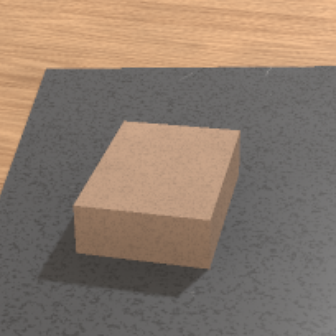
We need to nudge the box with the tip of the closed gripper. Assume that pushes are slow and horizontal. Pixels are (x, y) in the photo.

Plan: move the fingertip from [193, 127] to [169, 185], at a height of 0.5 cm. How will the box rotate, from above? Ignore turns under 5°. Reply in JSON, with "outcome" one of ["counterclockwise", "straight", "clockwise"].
{"outcome": "straight"}
